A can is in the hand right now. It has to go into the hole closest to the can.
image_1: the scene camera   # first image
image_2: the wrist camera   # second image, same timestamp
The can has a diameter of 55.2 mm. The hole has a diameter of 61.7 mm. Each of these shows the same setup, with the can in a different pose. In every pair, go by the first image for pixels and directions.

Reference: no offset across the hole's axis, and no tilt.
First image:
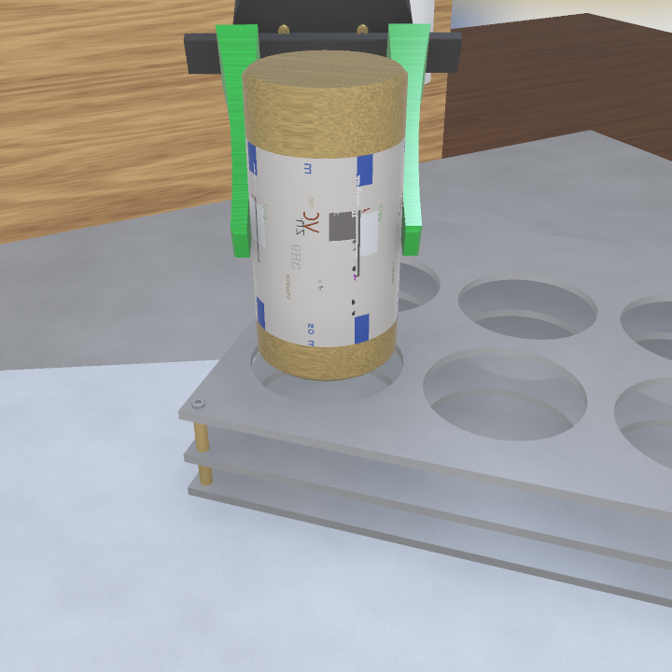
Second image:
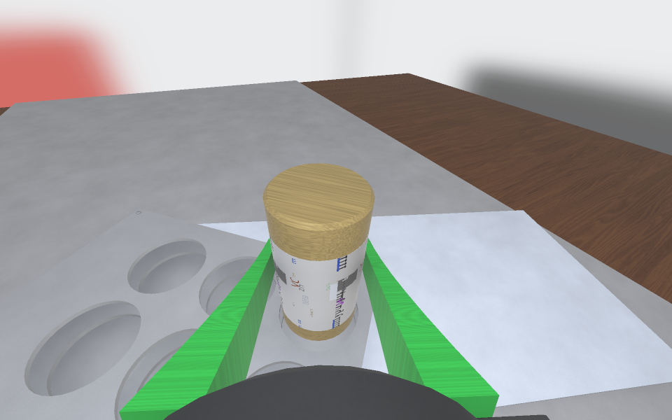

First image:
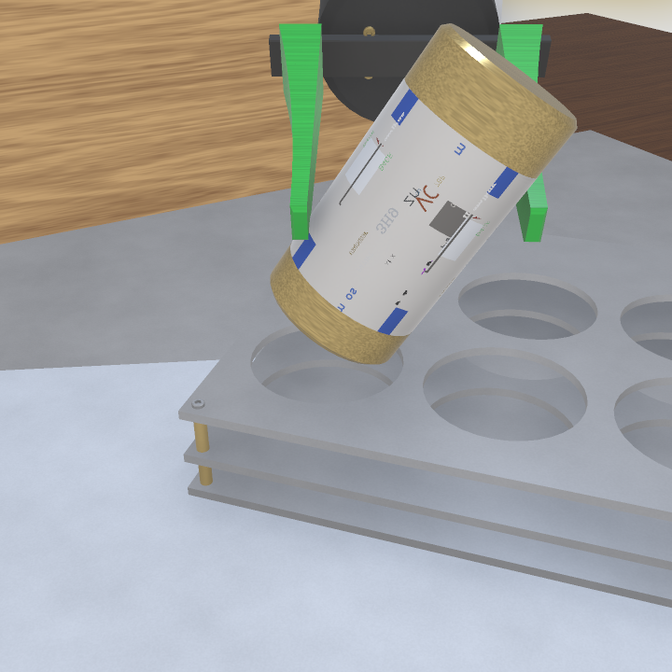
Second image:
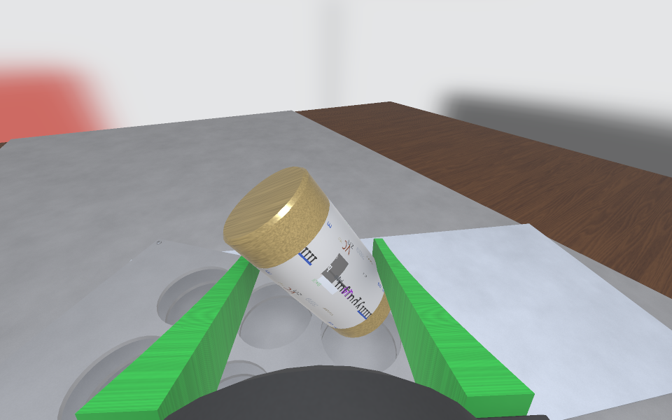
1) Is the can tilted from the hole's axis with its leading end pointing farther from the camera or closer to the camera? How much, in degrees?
0.8° closer
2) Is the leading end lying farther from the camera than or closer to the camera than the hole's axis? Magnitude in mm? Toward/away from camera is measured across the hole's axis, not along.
9.8 mm closer
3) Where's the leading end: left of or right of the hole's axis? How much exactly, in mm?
1.2 mm right
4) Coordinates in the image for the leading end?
(329, 316)
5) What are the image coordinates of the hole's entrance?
(327, 358)
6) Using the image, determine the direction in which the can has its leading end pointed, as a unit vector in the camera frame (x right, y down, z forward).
[-0.55, 0.72, 0.42]
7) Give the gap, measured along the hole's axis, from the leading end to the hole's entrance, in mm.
25.3

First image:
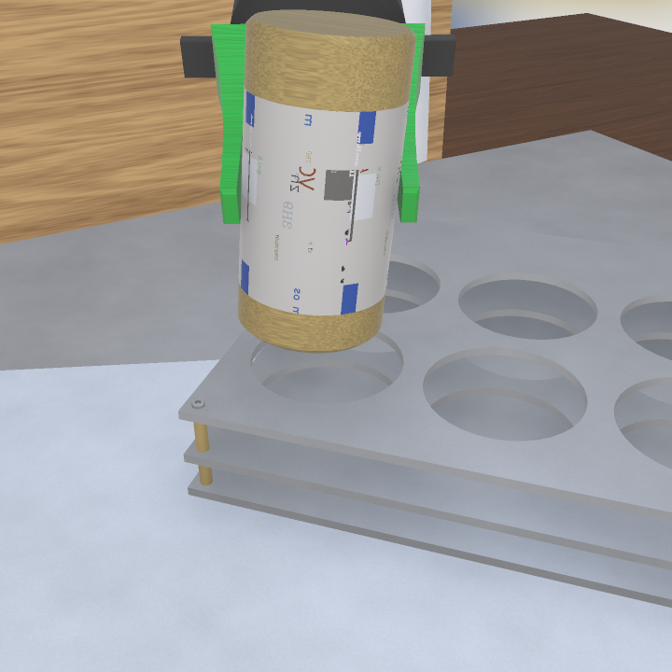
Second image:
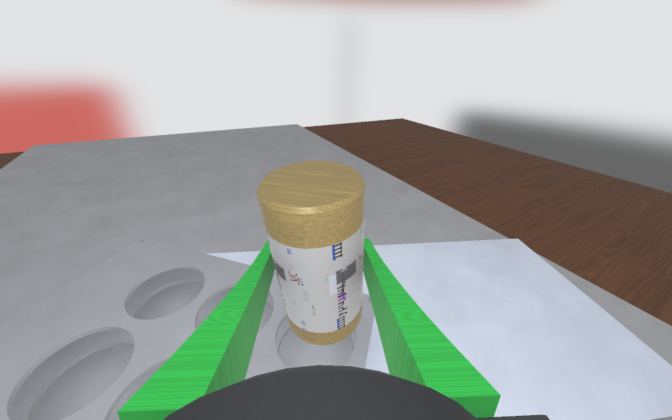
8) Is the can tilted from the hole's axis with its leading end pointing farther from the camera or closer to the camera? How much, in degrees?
2.6° closer
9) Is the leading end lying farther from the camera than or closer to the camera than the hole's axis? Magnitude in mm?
5.4 mm closer
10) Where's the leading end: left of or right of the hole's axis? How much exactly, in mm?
6.6 mm left
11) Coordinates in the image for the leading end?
(309, 319)
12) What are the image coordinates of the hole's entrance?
(327, 358)
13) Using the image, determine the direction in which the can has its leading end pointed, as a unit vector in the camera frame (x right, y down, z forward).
[-0.08, 0.87, 0.48]
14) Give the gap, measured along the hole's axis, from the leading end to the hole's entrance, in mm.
21.5

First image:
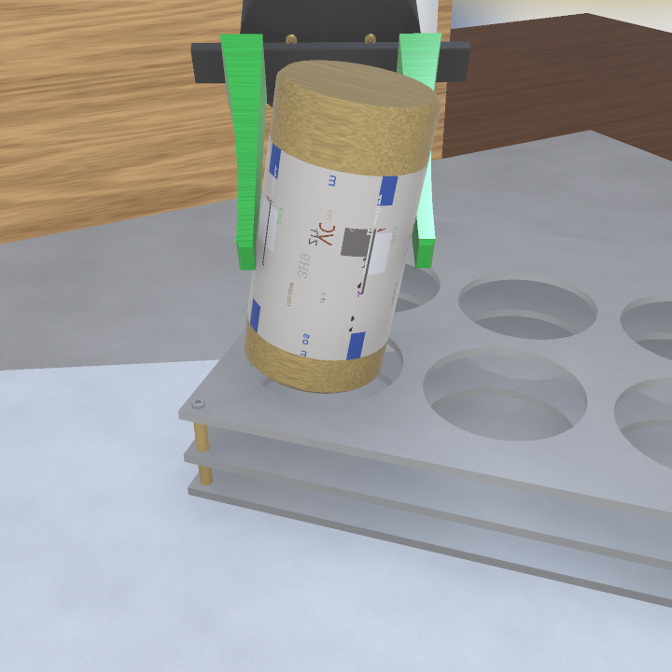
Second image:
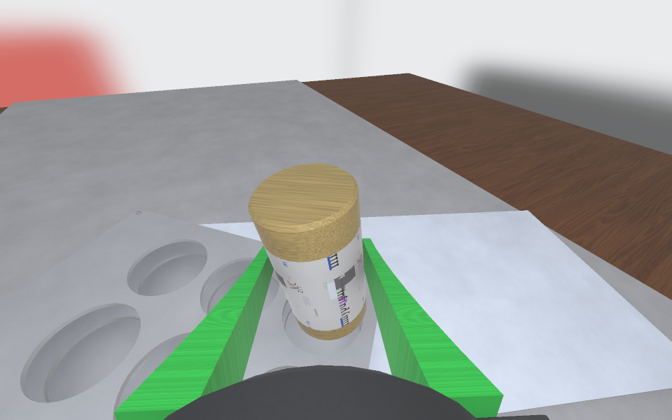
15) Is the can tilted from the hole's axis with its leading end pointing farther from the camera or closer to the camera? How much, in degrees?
0.1° farther
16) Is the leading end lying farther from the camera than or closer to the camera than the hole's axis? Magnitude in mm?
4.0 mm closer
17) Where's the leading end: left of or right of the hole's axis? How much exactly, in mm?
5.6 mm left
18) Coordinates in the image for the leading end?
(312, 355)
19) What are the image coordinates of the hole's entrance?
(327, 358)
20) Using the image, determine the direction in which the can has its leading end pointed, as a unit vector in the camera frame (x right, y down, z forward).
[-0.16, 0.84, 0.51]
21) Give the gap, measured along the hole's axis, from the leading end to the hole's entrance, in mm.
4.2

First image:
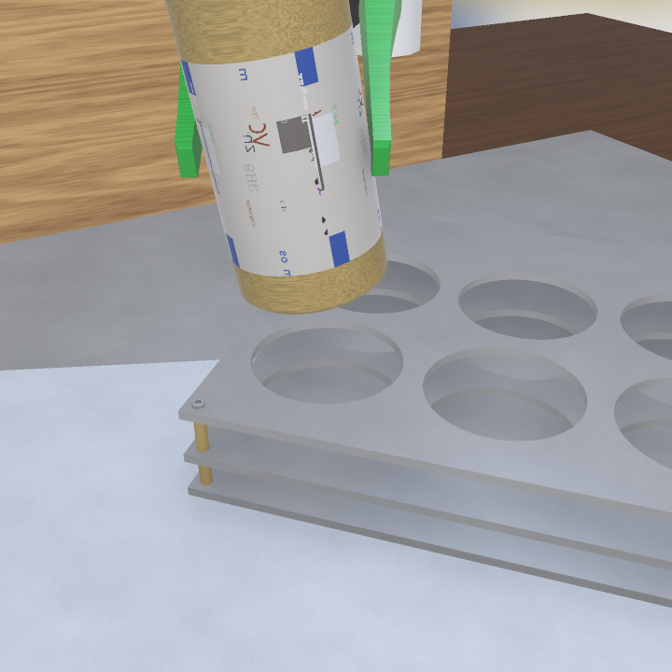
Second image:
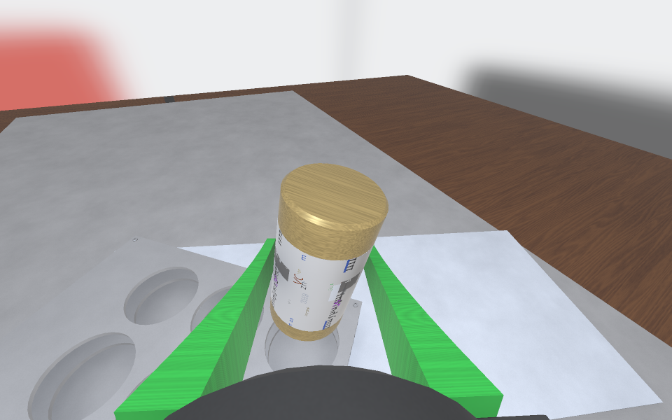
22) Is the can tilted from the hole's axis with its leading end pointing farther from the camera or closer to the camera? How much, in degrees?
0.6° farther
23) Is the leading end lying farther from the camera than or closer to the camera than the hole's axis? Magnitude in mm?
8.1 mm closer
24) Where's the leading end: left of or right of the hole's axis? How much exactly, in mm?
4.6 mm left
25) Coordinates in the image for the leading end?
(314, 277)
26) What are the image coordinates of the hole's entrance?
(327, 358)
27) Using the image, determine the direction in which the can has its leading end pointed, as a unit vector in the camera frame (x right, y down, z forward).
[0.16, 0.83, 0.53]
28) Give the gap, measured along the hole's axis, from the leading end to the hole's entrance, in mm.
40.9
